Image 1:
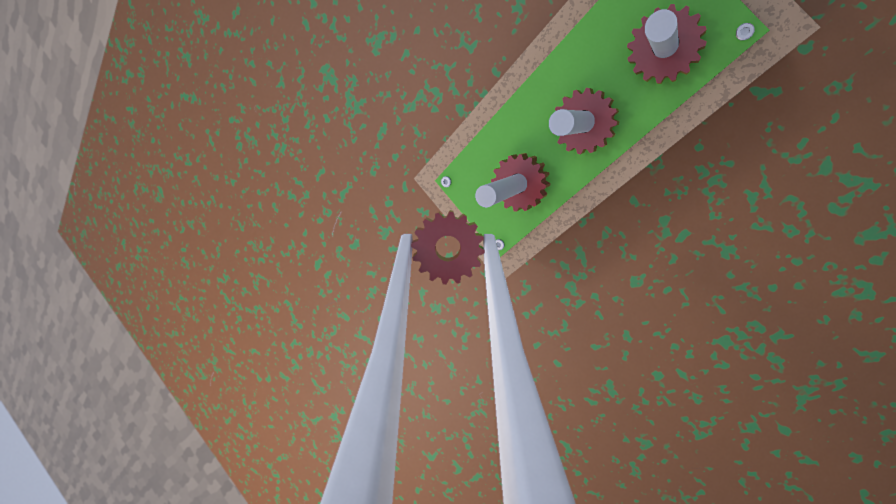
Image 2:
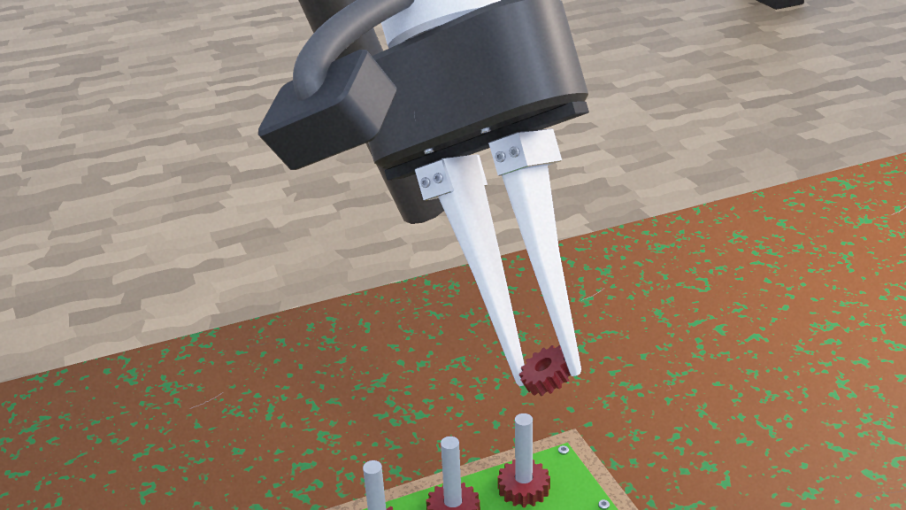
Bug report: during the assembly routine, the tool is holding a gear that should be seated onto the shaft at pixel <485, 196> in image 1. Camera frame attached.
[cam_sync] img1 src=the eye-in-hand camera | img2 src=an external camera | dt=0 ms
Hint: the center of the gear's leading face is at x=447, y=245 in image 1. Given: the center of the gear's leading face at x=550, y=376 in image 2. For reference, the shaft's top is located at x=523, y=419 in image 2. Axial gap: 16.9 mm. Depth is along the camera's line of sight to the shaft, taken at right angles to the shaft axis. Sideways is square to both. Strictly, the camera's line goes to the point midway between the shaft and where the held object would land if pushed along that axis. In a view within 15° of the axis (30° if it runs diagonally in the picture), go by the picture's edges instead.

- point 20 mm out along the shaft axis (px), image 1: x=464, y=204
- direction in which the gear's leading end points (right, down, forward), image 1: [0.00, -0.16, 0.99]
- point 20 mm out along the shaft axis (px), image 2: x=523, y=388
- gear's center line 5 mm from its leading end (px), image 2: x=546, y=369
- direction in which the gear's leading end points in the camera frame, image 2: [0.51, 0.75, 0.42]
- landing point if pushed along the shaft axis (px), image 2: x=550, y=401
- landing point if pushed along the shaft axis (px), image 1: x=466, y=235

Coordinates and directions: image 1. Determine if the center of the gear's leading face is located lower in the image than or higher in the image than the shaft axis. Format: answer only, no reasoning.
lower

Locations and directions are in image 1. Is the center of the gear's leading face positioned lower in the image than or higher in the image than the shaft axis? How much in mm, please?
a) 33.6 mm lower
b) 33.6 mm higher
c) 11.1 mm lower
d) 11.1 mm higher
c

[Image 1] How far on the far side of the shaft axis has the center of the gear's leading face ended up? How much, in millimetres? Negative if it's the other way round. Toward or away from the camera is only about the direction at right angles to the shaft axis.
15.6

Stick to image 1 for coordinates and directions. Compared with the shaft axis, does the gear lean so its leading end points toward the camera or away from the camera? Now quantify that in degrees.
away, 28 deg

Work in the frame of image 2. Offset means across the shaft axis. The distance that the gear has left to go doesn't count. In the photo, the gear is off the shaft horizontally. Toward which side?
The right side

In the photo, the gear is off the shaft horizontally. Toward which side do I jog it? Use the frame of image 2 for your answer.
The left side
